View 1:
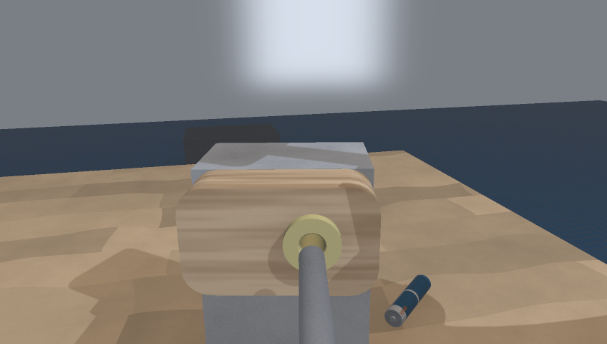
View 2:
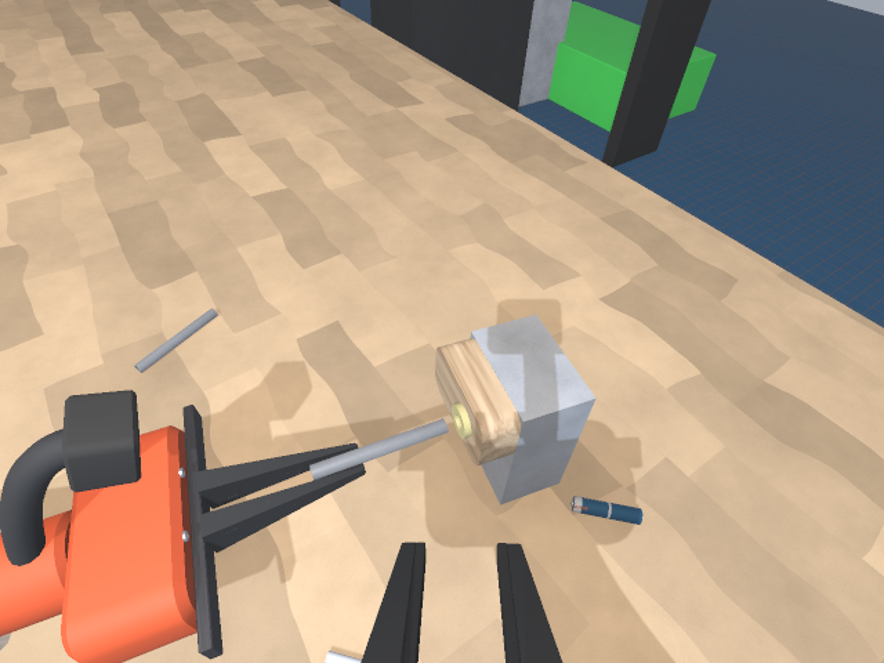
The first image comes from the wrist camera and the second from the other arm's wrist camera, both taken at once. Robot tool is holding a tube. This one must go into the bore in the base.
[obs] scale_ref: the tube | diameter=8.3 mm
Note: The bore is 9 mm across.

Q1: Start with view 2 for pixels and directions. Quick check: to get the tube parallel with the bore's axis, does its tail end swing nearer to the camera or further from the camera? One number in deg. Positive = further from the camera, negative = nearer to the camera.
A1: 1

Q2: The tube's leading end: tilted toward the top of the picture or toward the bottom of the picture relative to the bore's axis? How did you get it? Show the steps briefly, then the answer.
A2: Leading end at [445, 425]
50 mm back along its center line: [360, 455]
If it were straight, that would be at [359, 452]
The difference has a component of 3.6 px toward the bottom of the picture
At about 1.88 px/mm, that's 3.6 / 1.88 = 1.9 mm
Its tail end leans asin(1.9 / 50) = 2° that way, so its leading end points toward the top of the picture
Answer: up

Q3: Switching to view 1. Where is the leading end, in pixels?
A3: [311, 257]

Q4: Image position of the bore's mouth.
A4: [312, 246]

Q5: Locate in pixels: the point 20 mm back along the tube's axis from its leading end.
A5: [313, 290]

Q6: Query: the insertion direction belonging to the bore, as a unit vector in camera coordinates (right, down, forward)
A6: [0.03, -0.29, 0.96]

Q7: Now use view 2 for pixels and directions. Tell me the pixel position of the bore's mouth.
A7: [458, 421]

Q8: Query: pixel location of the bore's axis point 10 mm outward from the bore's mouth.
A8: [441, 426]

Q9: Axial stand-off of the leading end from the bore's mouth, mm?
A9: 8.0 mm

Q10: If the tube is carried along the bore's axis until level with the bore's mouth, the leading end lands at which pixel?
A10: [458, 421]

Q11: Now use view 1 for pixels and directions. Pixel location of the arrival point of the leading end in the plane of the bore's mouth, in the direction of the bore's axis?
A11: [311, 246]
